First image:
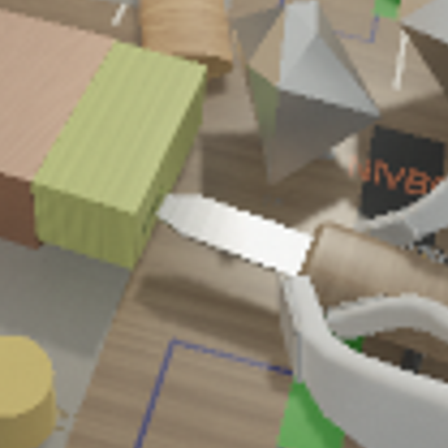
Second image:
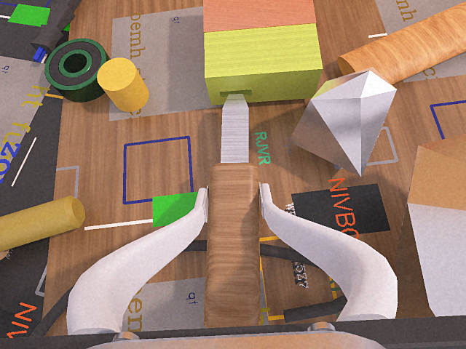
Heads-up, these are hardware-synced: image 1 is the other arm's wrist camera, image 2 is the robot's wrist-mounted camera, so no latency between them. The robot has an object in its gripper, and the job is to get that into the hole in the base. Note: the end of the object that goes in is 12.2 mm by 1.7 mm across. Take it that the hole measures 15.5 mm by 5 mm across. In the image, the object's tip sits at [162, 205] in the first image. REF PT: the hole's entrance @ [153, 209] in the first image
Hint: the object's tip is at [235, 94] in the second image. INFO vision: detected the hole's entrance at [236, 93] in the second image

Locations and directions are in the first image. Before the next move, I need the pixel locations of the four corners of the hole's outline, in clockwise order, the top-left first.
[164, 180], [163, 192], [142, 239], [142, 226]

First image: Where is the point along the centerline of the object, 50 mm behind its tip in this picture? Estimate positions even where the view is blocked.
[357, 279]

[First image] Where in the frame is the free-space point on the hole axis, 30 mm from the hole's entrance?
[270, 246]

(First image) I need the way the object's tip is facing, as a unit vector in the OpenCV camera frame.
[-0.91, -0.35, 0.22]

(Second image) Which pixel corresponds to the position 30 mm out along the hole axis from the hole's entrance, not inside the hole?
[238, 150]

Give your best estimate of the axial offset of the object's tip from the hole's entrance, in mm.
2 mm

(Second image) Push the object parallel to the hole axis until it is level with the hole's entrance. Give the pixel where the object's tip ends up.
[235, 90]

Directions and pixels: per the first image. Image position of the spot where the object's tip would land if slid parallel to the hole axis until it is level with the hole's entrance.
[153, 203]

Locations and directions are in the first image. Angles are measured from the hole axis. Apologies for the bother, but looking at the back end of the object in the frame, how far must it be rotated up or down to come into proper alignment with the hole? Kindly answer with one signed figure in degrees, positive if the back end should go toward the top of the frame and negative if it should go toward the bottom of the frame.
+3.0°

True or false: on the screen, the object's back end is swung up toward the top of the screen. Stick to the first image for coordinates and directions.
False

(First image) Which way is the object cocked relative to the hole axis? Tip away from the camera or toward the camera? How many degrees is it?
Away, 1.1°

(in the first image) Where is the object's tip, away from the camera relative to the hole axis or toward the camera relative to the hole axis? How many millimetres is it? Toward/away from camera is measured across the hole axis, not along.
Toward, 2 mm

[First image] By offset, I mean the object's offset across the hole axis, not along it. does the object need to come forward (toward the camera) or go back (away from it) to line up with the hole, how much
back, 2 mm
